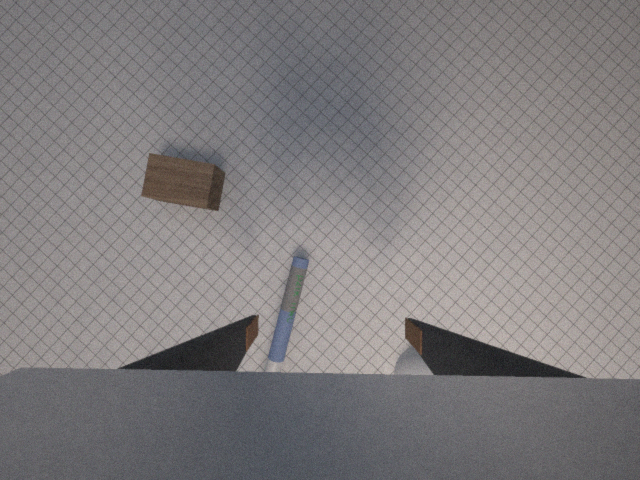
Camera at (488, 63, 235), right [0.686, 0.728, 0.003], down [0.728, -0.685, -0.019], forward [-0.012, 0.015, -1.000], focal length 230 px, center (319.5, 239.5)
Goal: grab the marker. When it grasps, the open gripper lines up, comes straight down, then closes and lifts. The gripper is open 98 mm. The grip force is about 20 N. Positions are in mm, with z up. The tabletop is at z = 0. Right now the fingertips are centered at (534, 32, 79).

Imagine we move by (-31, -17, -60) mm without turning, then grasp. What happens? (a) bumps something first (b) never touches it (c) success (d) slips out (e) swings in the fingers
b

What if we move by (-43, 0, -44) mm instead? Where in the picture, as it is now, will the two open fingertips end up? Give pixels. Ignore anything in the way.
(238, 270) and (351, 272)

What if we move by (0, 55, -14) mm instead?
(318, 265) and (451, 268)
